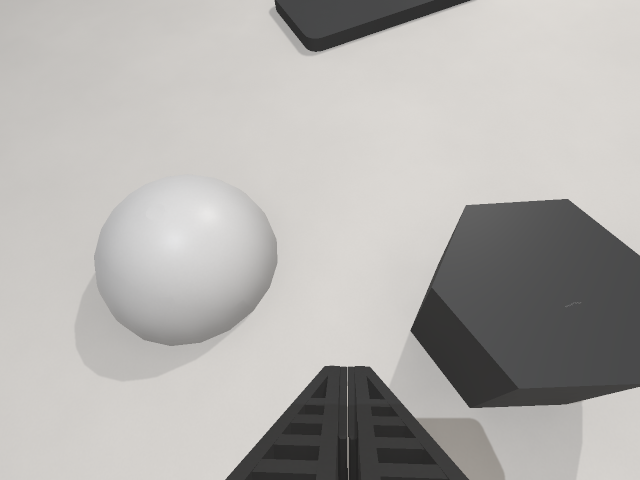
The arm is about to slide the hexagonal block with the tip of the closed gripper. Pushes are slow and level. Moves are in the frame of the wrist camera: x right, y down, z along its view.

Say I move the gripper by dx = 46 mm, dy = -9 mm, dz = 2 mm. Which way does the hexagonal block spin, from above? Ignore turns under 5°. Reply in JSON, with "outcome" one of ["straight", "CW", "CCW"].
{"outcome": "CCW"}

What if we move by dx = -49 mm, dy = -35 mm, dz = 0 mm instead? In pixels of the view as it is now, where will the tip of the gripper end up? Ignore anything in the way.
(176, 274)

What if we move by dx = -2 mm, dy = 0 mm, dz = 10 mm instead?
(338, 379)

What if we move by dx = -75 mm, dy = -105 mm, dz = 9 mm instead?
(105, 47)

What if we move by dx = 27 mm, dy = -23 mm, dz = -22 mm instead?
(472, 334)

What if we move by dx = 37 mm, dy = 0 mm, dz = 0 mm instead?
(476, 393)
